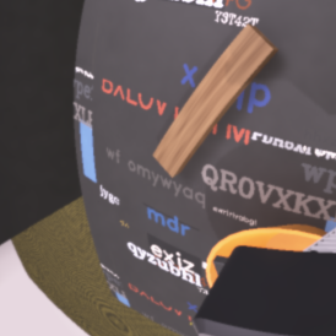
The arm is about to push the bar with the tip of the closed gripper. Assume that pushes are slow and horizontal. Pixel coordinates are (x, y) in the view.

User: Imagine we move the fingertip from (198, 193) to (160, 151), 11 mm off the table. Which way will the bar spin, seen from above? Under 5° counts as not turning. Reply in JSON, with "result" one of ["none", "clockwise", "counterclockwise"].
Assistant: {"result": "clockwise"}
